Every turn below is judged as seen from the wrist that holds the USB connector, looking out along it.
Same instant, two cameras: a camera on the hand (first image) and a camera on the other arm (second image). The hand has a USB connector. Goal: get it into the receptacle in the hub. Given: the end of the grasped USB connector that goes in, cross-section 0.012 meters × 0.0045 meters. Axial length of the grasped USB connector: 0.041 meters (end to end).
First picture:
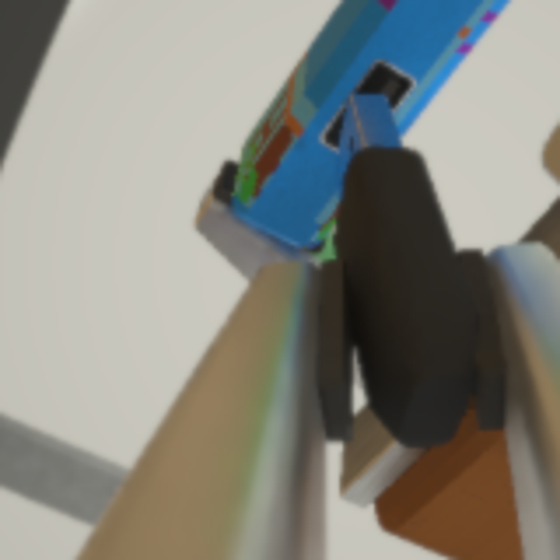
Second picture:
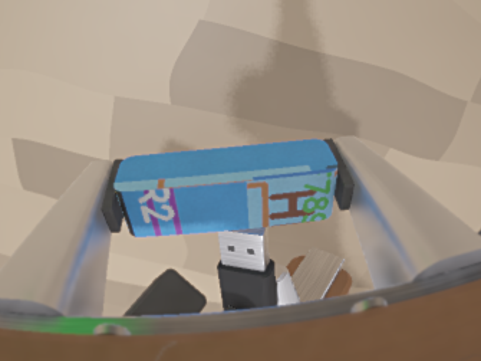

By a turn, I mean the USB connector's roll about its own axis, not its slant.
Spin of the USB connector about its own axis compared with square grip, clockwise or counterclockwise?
Clockwise
